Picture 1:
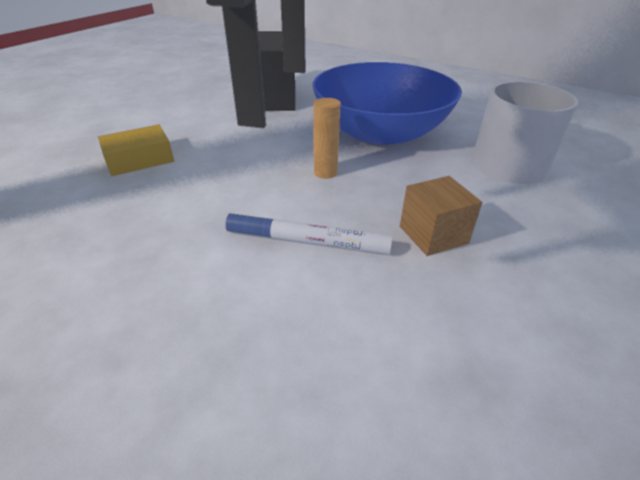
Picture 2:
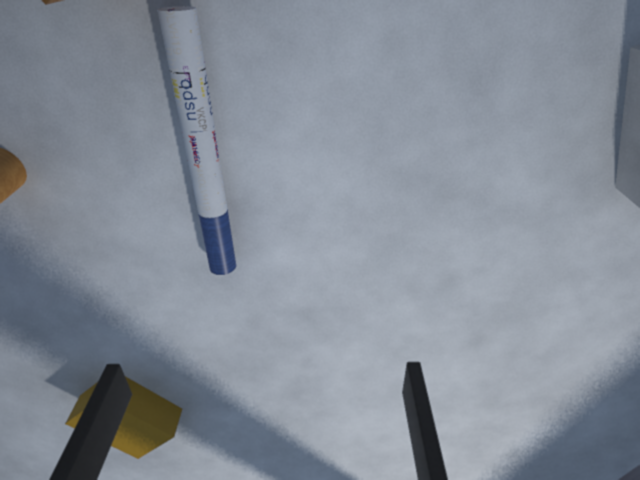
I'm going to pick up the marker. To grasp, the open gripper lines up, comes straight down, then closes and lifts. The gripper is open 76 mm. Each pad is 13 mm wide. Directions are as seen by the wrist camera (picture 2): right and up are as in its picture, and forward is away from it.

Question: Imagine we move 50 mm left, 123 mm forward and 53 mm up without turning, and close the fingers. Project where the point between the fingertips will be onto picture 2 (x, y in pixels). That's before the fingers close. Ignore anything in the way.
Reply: (203, 212)

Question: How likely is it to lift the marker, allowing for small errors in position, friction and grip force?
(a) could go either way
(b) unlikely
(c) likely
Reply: a

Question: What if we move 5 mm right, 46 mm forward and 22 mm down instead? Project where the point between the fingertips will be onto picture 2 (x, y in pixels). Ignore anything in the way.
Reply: (294, 397)

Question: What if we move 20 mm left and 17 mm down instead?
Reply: (193, 439)
